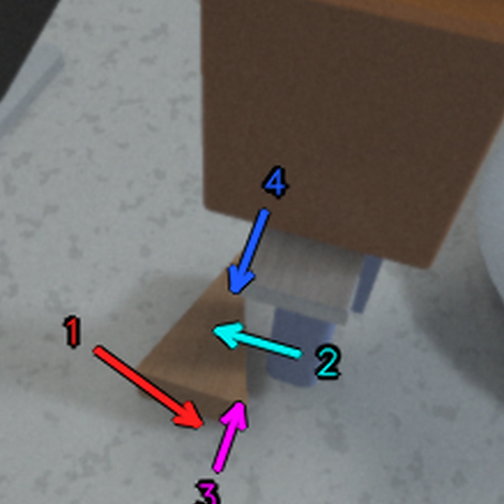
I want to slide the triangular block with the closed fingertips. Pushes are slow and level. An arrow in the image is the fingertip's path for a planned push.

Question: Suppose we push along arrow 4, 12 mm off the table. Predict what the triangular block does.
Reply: It slides along with almost no turn.

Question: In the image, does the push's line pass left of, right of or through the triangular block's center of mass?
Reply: Through it

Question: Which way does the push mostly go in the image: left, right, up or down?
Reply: down
